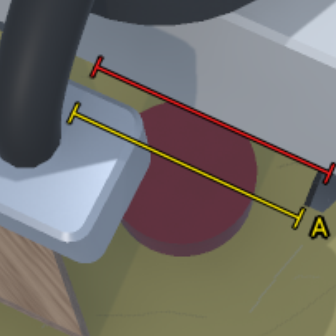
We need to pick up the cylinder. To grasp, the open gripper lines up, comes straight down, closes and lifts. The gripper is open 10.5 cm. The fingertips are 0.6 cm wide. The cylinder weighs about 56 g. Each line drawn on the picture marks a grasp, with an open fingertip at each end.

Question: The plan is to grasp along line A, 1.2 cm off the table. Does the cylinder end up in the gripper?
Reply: Yes.
